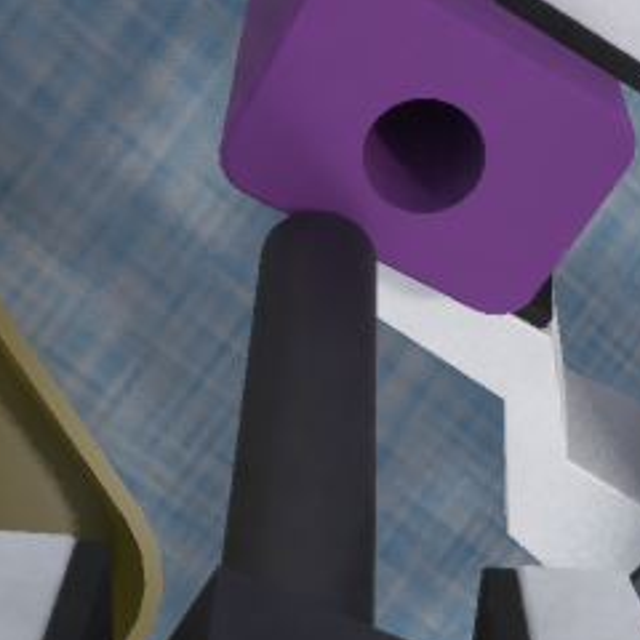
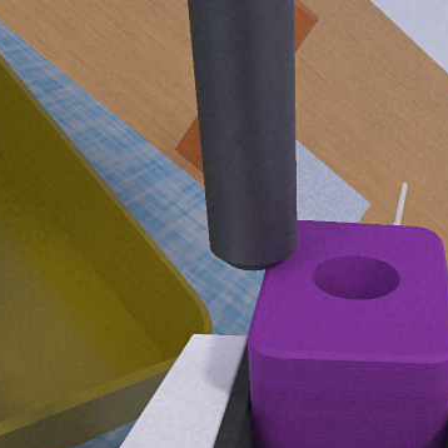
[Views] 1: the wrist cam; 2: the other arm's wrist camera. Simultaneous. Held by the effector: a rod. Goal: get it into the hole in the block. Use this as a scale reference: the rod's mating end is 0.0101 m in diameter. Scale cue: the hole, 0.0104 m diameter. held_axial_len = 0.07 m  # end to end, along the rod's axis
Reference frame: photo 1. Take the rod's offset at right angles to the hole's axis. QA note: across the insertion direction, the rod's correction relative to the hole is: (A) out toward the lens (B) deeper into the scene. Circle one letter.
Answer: A
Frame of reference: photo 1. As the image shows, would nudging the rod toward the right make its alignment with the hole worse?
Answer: No
